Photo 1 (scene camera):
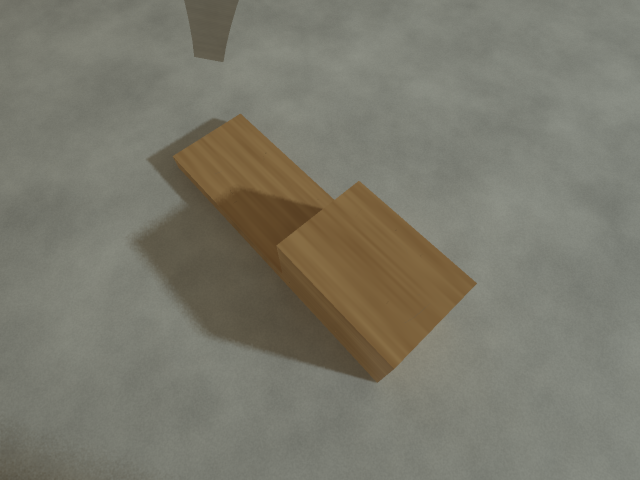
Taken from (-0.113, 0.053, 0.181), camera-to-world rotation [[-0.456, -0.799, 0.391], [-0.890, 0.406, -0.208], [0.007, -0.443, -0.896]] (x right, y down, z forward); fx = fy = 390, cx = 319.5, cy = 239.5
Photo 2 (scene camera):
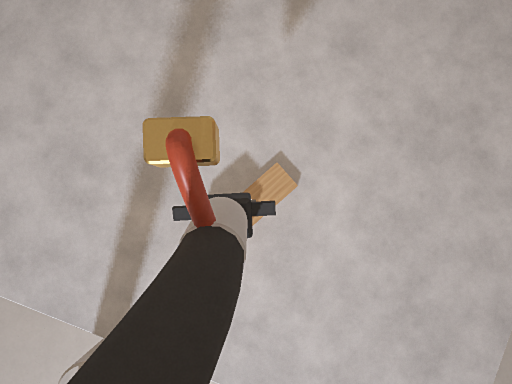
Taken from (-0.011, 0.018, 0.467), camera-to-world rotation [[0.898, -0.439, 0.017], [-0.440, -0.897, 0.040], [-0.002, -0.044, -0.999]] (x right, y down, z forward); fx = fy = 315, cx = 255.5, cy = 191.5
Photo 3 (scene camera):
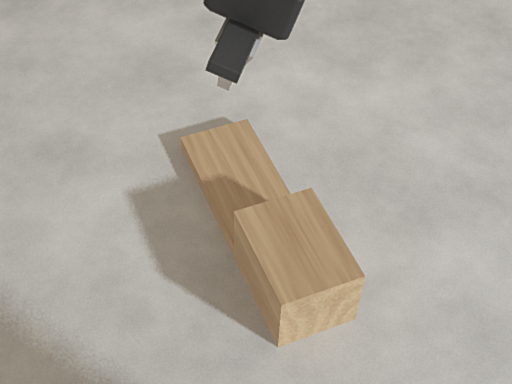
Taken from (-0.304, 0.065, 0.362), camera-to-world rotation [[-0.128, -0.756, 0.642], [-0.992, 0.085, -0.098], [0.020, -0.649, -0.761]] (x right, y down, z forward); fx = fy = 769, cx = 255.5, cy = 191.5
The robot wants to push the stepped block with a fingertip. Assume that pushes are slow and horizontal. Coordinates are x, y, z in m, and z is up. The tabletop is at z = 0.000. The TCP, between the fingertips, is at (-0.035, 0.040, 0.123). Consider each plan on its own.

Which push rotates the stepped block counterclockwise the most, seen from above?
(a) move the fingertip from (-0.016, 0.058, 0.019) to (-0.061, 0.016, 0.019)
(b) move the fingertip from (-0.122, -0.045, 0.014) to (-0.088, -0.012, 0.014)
(a)

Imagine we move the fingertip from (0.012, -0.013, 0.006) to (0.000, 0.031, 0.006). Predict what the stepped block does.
It slides, and turns counterclockwise by about 20° (seen from above).

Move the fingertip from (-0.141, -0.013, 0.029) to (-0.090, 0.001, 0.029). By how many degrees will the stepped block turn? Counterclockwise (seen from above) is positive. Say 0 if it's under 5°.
0

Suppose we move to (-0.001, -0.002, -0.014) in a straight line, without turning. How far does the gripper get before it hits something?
About 0.122 m

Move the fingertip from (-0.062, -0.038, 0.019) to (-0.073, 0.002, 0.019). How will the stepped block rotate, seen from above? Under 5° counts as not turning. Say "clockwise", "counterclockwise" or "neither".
clockwise

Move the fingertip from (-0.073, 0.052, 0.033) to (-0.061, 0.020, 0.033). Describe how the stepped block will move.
It slides, and turns counterclockwise by about 5° (seen from above).

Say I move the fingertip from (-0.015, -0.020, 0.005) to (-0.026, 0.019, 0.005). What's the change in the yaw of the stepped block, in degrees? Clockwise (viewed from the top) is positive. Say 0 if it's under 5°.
-19

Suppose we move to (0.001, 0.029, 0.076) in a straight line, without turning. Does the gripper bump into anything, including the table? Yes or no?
No

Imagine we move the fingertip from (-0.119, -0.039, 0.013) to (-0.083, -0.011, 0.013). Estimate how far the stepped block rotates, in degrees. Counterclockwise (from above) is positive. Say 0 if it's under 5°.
0
